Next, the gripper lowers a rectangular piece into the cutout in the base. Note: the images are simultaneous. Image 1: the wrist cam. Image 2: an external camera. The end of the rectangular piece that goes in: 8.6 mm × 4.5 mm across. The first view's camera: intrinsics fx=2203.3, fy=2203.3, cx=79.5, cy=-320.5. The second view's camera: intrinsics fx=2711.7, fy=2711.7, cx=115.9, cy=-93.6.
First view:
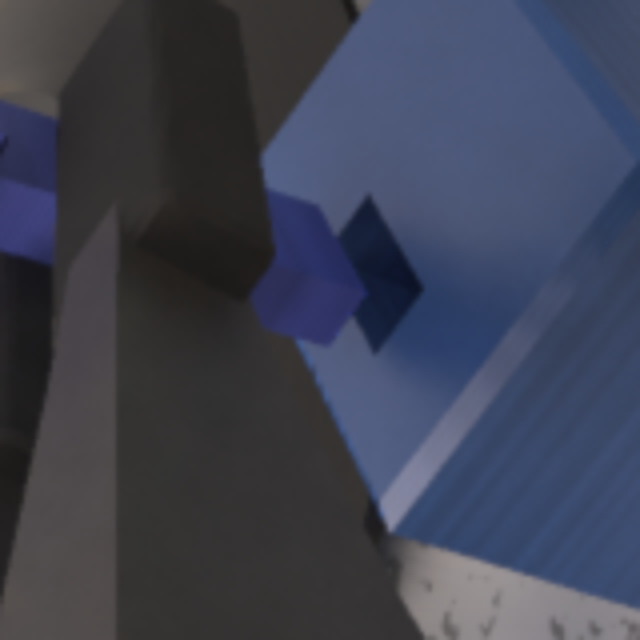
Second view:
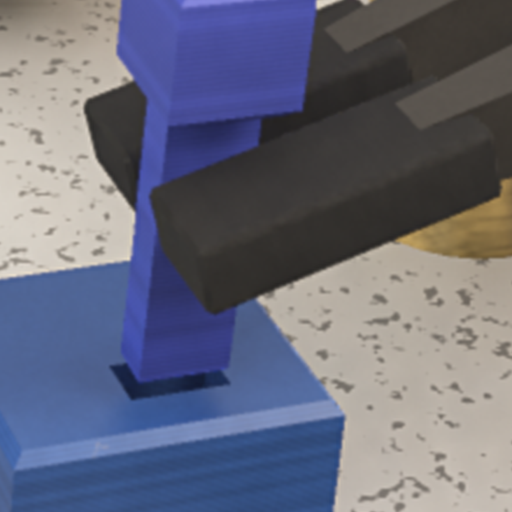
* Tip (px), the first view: (327, 276)
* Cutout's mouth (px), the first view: (371, 272)
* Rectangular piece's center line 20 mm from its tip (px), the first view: (63, 192)
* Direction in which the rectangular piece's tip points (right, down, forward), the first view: [0.84, 0.36, 0.41]
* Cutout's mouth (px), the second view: (169, 375)
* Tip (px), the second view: (174, 363)
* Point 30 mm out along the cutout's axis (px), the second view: (197, 78)
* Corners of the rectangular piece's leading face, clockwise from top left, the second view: (120, 355), (209, 342), (228, 371), (138, 385)
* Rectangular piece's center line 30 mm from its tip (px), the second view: (209, 69)
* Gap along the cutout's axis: 2 mm
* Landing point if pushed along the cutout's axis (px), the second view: (172, 385)
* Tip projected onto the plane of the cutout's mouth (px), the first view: (355, 286)

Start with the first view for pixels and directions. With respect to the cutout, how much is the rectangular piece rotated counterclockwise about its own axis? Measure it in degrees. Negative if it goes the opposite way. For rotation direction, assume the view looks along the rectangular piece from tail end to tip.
0.0

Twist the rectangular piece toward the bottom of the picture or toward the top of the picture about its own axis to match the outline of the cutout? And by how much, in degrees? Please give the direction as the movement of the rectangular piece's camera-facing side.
0.0°

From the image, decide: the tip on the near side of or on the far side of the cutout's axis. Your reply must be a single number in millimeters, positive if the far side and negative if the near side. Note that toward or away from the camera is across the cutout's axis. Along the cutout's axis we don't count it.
1

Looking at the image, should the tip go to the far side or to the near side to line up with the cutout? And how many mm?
Near side, 1 mm

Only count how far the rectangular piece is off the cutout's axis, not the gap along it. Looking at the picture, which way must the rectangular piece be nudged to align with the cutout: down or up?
Up

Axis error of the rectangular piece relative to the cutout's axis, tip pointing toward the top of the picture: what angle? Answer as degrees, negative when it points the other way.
2.2

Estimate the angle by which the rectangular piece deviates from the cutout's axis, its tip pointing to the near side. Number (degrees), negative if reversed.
1.0

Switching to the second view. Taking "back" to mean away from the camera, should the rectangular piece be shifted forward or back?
back

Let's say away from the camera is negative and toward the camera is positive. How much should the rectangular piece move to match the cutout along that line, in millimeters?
-2 mm
